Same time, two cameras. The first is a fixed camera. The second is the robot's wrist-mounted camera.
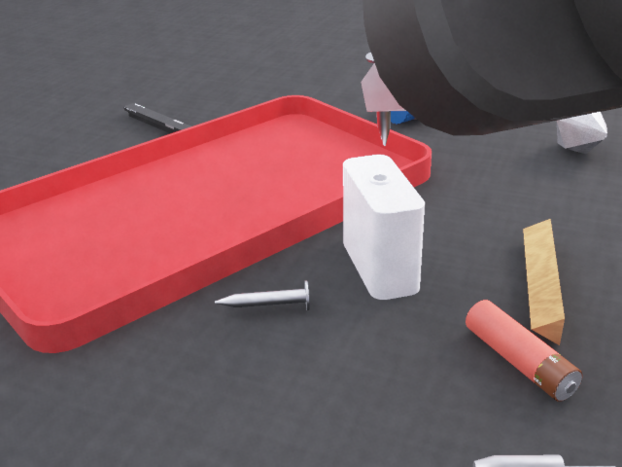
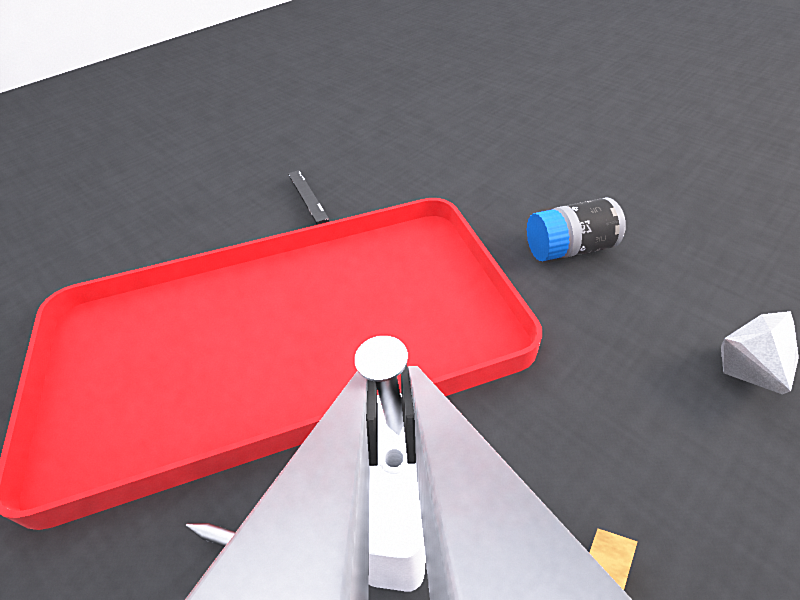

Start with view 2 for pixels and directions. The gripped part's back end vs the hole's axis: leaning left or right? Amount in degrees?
left, 3°
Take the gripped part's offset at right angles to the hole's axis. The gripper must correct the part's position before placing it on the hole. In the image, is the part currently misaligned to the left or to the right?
To the right
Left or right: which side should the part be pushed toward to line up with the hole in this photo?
left
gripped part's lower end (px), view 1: (384, 145)
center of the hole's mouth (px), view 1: (380, 177)
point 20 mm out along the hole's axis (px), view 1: (381, 136)
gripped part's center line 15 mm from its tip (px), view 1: (383, 113)
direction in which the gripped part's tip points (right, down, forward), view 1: [0.08, 0.84, 0.54]
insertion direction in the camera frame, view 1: [0.03, 0.85, 0.52]
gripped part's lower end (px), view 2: (398, 434)
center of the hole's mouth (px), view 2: (394, 458)
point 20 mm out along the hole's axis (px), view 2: (390, 429)
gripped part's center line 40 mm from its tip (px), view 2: (381, 358)
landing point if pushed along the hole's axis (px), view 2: (400, 455)
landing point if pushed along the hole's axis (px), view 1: (383, 175)
